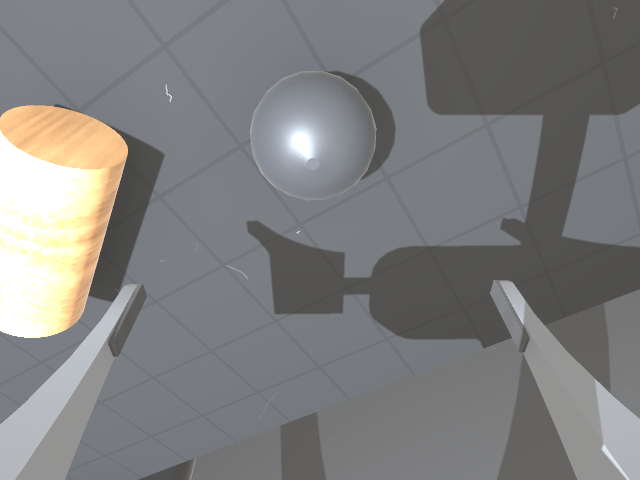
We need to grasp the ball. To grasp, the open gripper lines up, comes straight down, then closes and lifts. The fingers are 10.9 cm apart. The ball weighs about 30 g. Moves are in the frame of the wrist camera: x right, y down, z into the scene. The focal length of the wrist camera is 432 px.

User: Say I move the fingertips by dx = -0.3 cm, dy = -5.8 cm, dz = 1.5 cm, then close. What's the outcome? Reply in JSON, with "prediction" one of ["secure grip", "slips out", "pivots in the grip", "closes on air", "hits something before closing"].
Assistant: {"prediction": "secure grip"}

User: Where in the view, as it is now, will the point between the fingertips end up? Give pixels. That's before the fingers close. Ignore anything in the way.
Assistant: (311, 118)
